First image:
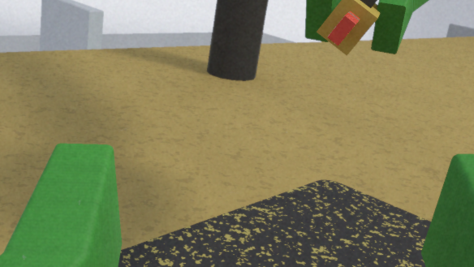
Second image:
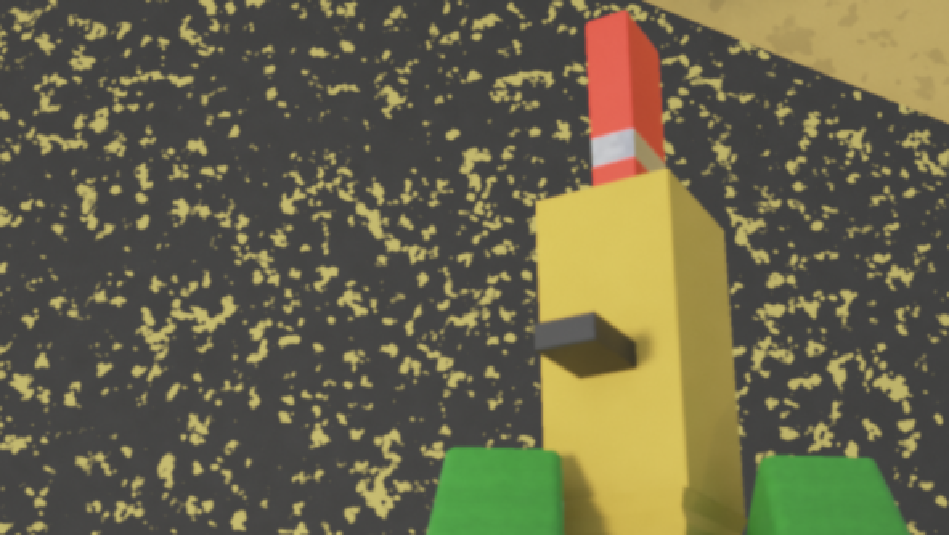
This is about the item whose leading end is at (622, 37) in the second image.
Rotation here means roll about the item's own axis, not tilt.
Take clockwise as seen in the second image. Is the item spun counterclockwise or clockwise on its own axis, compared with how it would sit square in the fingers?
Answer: Counterclockwise

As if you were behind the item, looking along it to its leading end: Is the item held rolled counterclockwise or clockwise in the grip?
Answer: Counterclockwise

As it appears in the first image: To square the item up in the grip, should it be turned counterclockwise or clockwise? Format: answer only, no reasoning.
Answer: Counterclockwise

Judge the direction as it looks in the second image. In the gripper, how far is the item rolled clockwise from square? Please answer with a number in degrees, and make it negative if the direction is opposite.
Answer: -28
